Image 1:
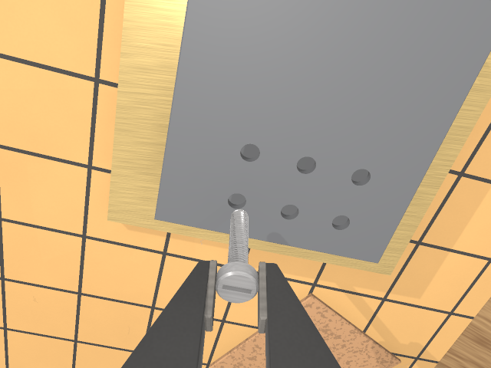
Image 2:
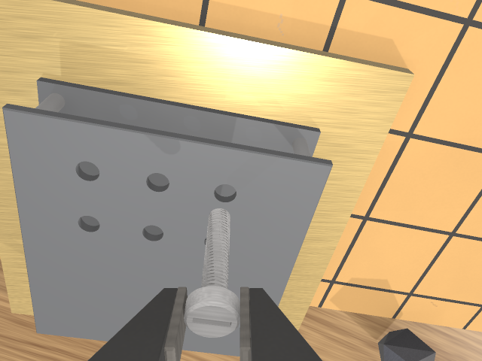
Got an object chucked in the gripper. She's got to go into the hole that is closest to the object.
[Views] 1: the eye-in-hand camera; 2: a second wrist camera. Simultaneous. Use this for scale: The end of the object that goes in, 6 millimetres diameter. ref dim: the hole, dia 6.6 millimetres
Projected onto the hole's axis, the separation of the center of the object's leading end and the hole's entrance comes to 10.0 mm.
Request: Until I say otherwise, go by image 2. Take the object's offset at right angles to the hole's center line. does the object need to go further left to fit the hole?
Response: no

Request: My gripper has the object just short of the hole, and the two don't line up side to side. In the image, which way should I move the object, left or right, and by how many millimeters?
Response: Right, 1 mm

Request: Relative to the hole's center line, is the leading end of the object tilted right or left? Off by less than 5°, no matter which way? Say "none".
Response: none

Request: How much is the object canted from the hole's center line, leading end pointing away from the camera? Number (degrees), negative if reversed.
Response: 0
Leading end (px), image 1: [239, 216]
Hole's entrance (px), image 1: [237, 201]
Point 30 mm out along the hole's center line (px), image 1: [234, 255]
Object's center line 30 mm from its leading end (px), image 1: [237, 279]
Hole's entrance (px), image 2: [225, 193]
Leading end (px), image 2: [219, 216]
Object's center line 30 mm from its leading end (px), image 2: [213, 306]
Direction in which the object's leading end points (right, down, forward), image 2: [0.00, -0.56, 0.83]
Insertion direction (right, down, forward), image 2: [0.00, -0.56, 0.83]
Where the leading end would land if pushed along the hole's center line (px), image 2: [221, 194]
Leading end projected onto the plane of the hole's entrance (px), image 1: [240, 200]

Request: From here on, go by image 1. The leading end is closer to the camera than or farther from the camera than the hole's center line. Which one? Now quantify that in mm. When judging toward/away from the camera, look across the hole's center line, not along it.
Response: 0 mm

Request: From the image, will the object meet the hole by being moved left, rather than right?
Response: Yes

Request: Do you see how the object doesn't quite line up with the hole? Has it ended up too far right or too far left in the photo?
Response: It's ended up too far right.
